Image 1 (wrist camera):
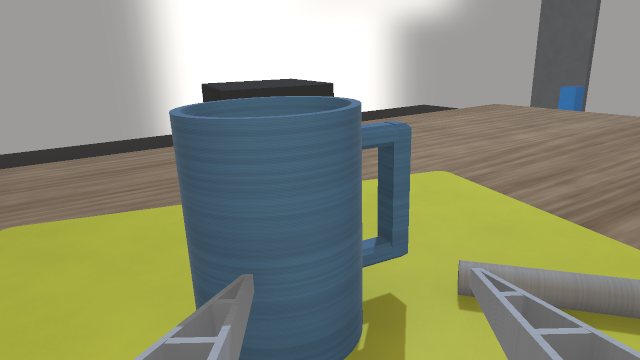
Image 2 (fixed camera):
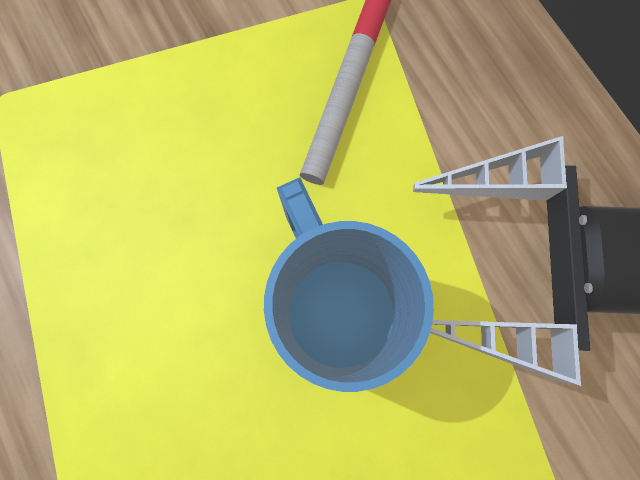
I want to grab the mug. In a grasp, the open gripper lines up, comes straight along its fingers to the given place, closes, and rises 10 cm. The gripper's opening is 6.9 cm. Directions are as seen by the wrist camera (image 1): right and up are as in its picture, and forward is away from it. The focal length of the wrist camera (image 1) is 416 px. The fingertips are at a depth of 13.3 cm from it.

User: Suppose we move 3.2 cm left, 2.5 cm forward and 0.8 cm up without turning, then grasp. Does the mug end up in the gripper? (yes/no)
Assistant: yes
